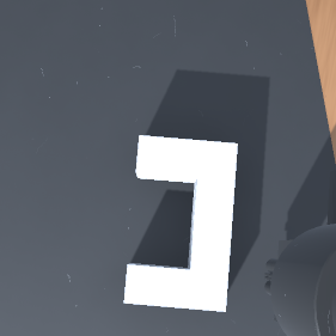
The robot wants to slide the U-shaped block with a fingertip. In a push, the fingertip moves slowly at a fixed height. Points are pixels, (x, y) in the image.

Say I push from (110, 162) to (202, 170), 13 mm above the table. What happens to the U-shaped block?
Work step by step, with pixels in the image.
In the image, it goes mostly right.
The center of mass is at (190, 223).
The push's line passes above the center of mass.
Pushing right, above the center of mass, turns it clockwise.
Answer: It slides, and turns clockwise by about 35° (seen from above).
